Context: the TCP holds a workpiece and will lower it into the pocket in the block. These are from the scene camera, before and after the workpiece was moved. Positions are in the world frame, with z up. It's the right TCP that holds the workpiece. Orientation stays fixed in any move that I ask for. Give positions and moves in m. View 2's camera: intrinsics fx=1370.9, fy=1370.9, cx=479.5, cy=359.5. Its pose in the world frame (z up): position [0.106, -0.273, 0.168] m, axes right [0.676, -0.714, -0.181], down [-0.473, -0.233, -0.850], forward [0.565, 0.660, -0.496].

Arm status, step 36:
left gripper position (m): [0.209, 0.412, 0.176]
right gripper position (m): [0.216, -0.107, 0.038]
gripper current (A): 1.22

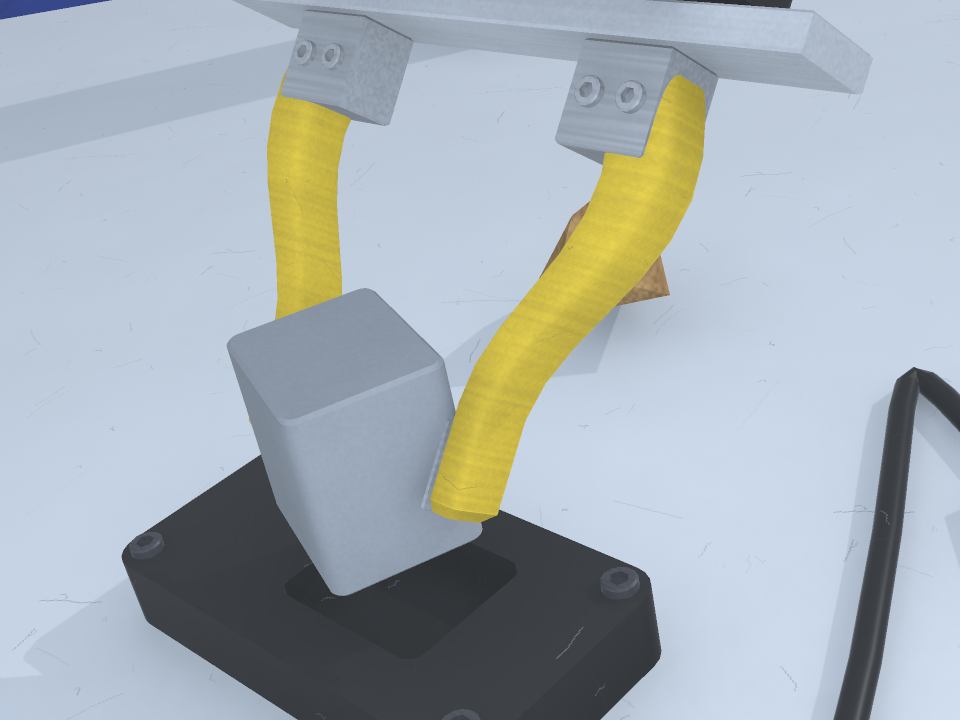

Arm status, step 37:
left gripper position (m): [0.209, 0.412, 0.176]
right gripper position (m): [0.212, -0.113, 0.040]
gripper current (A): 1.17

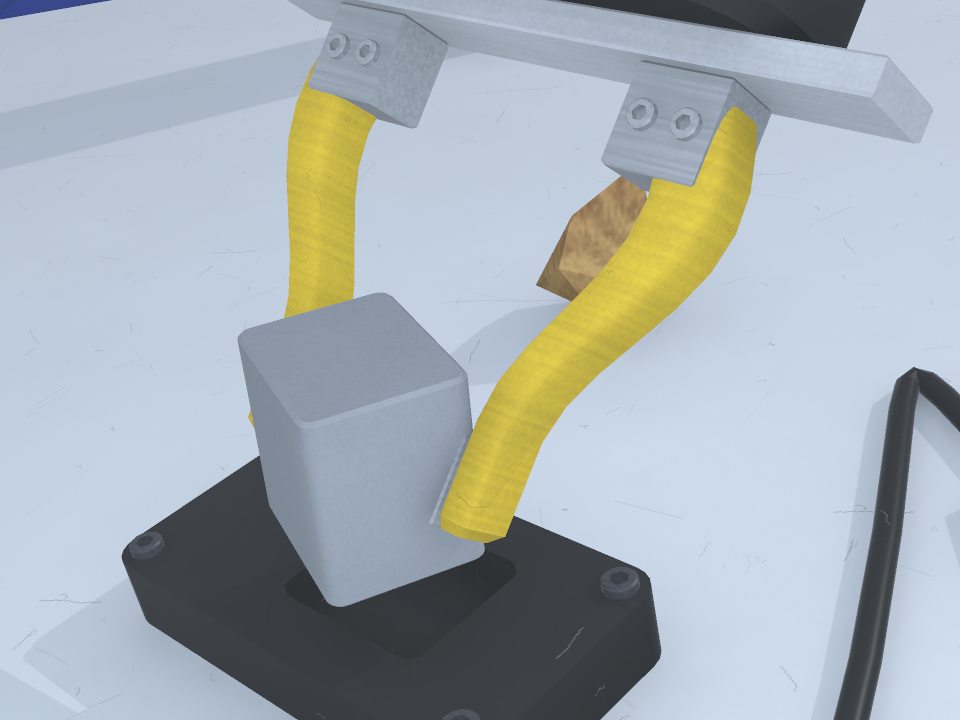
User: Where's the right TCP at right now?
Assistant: [0.212, -0.113, 0.040]
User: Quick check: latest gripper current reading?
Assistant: 1.17 A
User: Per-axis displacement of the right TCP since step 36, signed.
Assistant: [-0.004, -0.006, 0.002]
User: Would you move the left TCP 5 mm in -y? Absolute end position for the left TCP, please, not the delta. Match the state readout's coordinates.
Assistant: [0.209, 0.407, 0.176]
